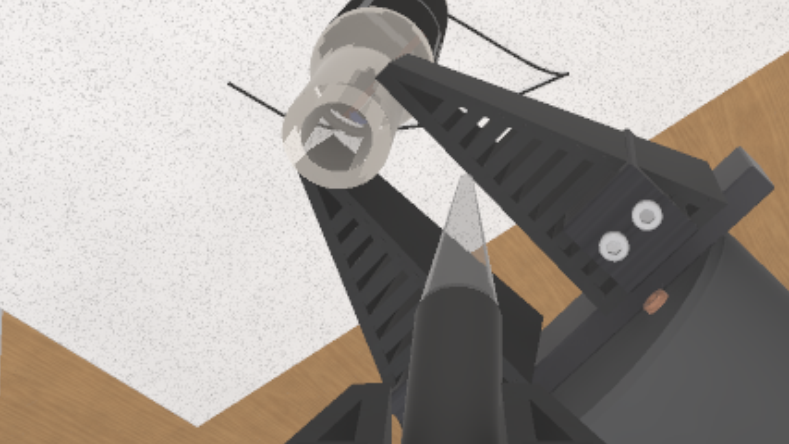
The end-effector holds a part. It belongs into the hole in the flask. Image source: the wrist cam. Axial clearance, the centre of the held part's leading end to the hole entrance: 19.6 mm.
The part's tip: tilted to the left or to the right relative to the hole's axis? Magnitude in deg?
4° left
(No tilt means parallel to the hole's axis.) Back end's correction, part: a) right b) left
b
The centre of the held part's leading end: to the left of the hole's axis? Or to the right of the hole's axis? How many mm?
22.6 mm right
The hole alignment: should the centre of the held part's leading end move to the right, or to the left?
Left
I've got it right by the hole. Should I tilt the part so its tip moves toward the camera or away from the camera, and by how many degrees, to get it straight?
Tip away from the camera, 15°
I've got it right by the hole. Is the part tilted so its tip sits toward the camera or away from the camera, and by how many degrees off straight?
Tip toward the camera, 15°
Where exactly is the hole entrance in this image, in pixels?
[336, 137]
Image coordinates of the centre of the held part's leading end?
[466, 178]
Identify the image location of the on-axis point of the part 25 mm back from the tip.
[460, 284]
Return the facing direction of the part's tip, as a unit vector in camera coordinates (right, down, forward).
[0.02, -0.55, 0.83]
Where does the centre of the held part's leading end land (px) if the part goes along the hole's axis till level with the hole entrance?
[469, 142]
